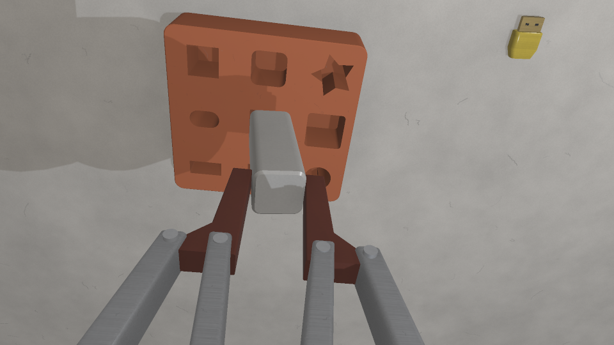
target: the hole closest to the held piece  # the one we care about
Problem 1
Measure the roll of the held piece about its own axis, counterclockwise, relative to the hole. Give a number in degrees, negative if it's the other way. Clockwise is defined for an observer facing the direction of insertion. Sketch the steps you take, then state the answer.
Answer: Across its tip, its midline runs from (251, 127) to (287, 129)
Matched to the hole, that would run from (251, 127) to (287, 129)
So it's rolled about 0°
So: 0
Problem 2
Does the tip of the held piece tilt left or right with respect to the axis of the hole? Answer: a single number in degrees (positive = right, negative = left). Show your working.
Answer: Tip at (269, 128)
50 mm back along its center line: (276, 180)
If it were straight, that would be at (260, 184)
The difference has a component of 15.1 px right
At about 2.45 px/mm, that's 15.1 / 2.45 = 6.2 mm
Its back end leans asin(6.2 / 50) = 7° that way, so its tip points left
So: -7
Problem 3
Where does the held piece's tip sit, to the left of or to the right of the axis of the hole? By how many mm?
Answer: right, 6.2 mm
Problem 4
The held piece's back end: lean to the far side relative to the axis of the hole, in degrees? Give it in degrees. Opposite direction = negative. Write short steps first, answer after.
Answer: If it were straight, the held piece would be seen about 27° from end-on
It's seen about 25° from end-on
Its back end leans 27 - 25 = 2° to the near side, so its tip points to the far side
So: -2
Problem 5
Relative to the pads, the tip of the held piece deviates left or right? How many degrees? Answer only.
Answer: left, 7°
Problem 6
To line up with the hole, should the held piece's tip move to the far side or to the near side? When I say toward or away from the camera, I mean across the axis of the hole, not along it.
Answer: near side
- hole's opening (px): (268, 69)
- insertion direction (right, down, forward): [-0.01, -0.55, 0.84]
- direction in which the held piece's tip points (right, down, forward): [-0.14, -0.52, 0.84]
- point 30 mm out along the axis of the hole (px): (264, 87)
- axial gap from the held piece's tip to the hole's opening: 54.9 mm
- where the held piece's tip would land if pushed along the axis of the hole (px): (275, 88)
